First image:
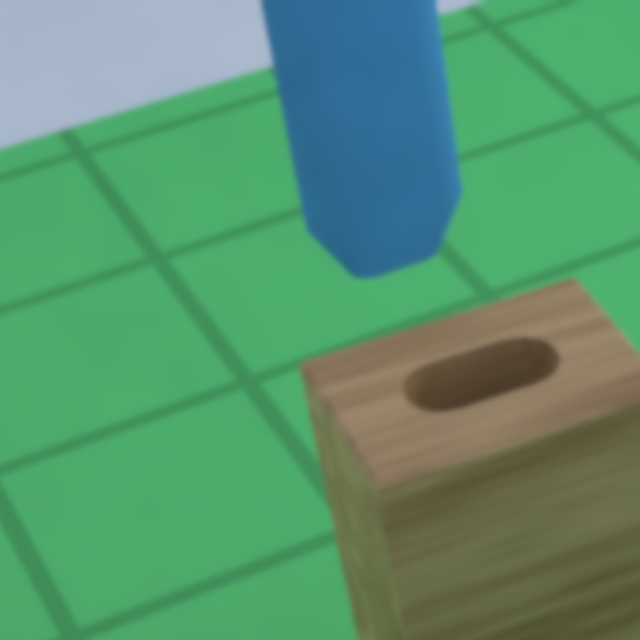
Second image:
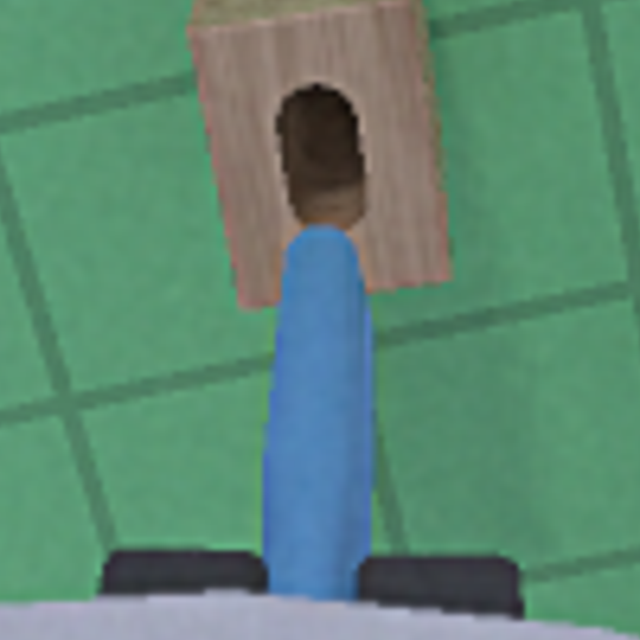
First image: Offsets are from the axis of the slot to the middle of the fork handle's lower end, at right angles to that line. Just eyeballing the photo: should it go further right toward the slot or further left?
It should go further right.

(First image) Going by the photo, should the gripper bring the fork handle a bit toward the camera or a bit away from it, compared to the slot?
A bit away from the camera, 1.5 mm.

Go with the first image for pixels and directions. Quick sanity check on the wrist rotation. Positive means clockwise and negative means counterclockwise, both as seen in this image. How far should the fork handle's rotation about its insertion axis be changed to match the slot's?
3°
